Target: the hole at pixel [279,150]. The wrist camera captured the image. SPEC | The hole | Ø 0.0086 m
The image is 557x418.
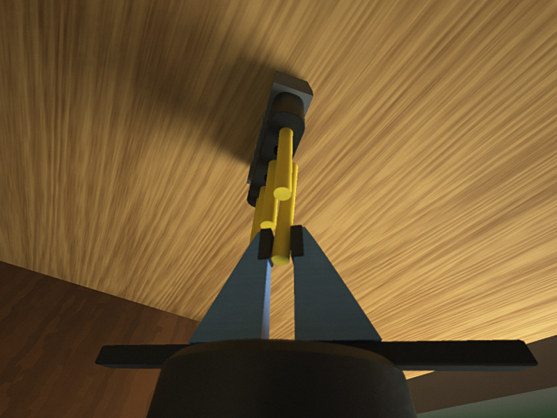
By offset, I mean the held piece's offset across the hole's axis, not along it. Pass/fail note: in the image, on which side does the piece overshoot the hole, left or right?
Right
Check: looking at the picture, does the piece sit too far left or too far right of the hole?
Too far right
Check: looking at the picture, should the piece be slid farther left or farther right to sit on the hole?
Farther left
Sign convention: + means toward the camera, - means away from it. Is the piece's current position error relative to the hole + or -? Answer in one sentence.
The error is -.
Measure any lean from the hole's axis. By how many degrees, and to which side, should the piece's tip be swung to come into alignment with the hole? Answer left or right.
3.4 degrees, left
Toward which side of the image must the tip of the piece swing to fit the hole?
Left
